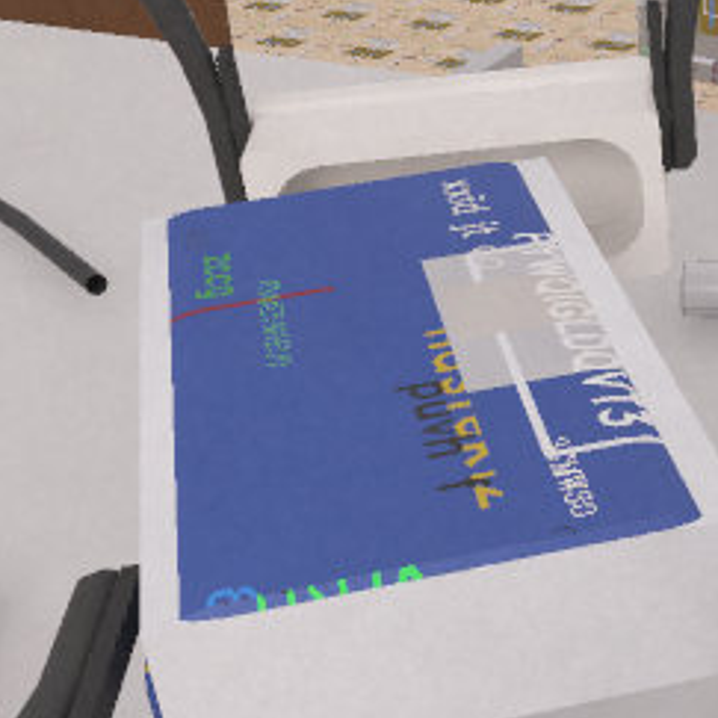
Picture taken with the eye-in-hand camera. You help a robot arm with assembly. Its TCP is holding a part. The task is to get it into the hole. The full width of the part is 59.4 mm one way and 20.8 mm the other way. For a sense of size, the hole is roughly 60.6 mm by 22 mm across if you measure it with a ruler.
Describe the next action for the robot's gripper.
Swing the part's tail end 11° to the left and 3° further from the camera, pivoting on its leading end. Move the part 1.55 cm to the right and 0.44 cm further from the camera. Then slide it straight in.
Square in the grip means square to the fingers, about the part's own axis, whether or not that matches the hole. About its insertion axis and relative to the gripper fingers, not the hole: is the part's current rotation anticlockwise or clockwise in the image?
anticlockwise
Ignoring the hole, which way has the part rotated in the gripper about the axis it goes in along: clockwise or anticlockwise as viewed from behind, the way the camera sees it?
anticlockwise
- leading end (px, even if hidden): (353, 248)
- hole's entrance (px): (460, 215)
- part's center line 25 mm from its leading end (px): (373, 322)
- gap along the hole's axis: 2.80 cm
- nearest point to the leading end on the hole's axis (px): (454, 290)
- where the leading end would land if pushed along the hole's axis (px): (368, 175)
